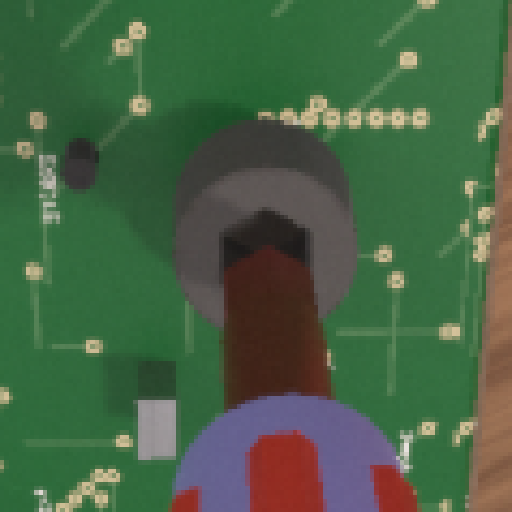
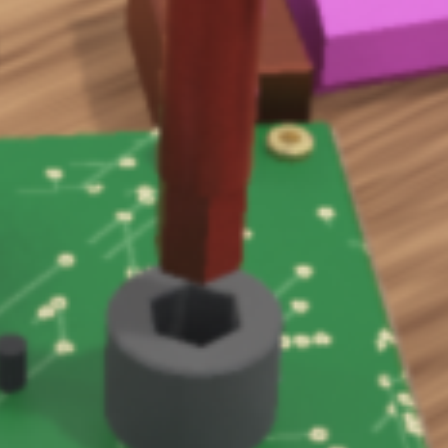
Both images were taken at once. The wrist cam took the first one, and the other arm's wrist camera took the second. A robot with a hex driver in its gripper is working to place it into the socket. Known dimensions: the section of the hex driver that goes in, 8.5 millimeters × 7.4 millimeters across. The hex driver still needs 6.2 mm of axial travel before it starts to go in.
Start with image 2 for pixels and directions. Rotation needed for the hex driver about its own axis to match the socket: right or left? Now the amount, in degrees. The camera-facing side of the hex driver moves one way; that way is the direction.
0°
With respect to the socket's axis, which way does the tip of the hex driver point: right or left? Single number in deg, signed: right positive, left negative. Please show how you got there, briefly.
Tip at (197, 260)
20 mm back along its center line: (210, 73)
If it were straight, that would be at (207, 78)
The difference has a component of 2.3 px right
At about 11.56 px/mm, that's 2.3 / 11.56 = 0.2 mm
Its tail end leans asin(0.2 / 20) = 1° that way, so its tip points left
Answer: -1
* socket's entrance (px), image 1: (265, 257)
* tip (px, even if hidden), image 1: (267, 290)
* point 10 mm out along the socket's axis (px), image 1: (269, 309)
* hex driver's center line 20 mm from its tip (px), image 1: (278, 397)
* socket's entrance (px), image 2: (195, 313)
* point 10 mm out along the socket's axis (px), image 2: (199, 226)
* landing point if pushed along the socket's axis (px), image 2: (195, 314)
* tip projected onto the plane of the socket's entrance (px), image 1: (265, 258)
